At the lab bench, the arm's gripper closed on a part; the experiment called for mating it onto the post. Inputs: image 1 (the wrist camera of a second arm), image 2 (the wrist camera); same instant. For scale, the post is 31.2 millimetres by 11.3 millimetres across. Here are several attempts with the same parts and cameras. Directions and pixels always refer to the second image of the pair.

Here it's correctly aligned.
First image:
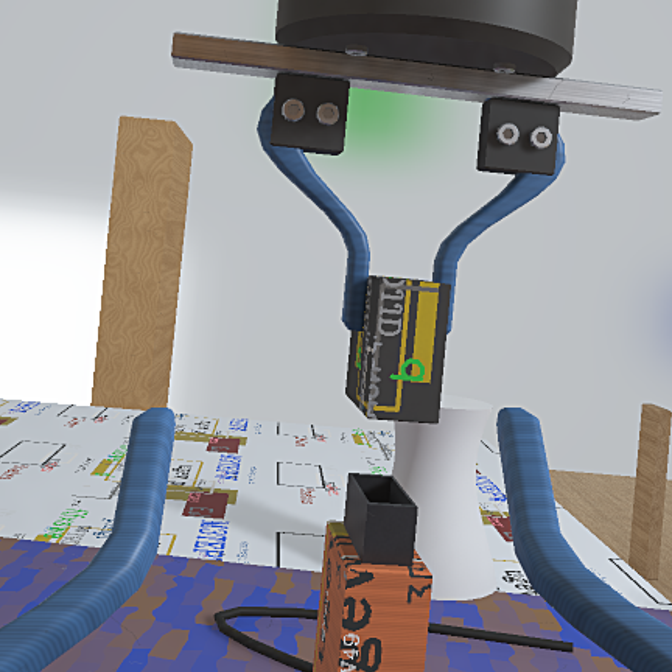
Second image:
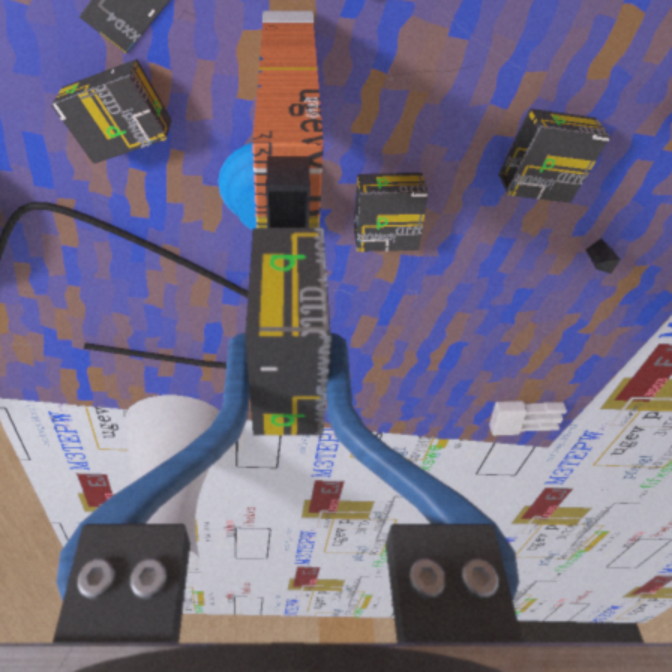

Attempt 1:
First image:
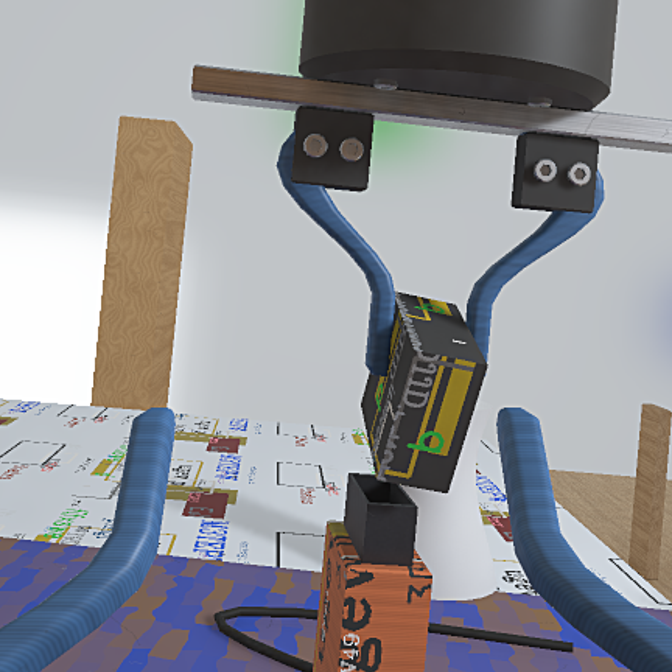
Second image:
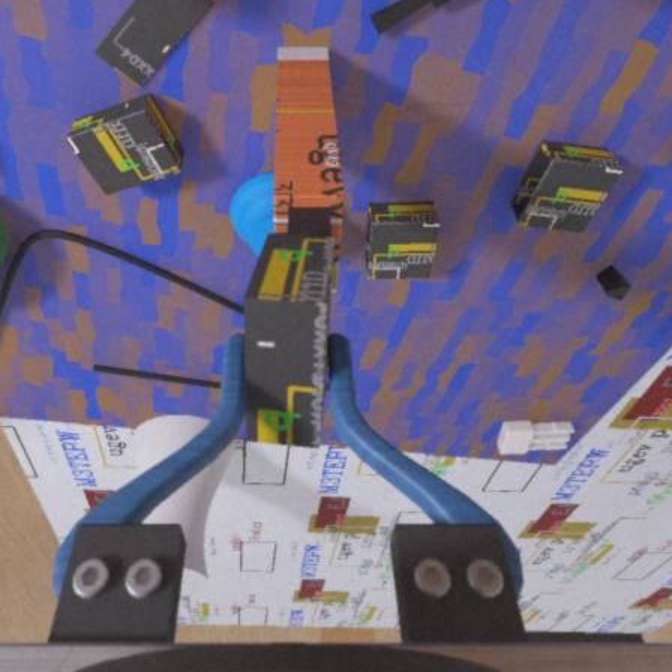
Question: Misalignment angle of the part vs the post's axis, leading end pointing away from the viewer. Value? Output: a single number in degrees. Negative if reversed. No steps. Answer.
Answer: 18
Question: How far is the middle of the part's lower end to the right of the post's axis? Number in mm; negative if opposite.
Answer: -2.5
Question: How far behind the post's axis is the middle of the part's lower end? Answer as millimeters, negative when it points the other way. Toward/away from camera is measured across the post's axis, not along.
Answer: -5.3
